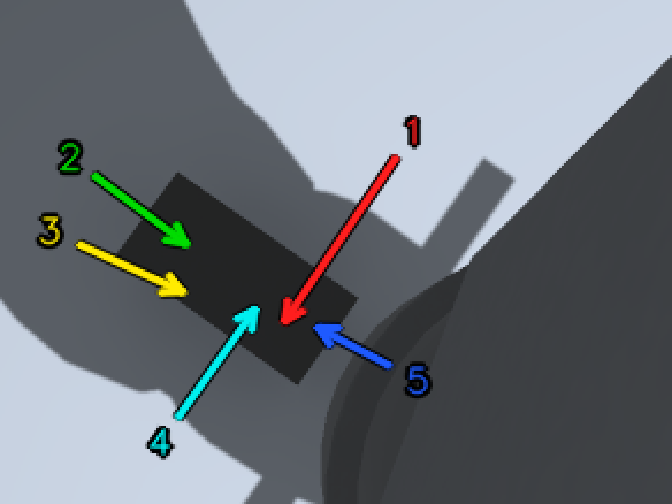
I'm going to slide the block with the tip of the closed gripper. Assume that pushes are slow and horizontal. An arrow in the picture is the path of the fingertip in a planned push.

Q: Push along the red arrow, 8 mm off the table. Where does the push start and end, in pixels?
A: From (395, 158) to (284, 321)

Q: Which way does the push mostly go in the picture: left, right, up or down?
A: down

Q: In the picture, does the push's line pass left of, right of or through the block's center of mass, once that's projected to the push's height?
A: Right of it

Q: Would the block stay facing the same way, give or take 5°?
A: No
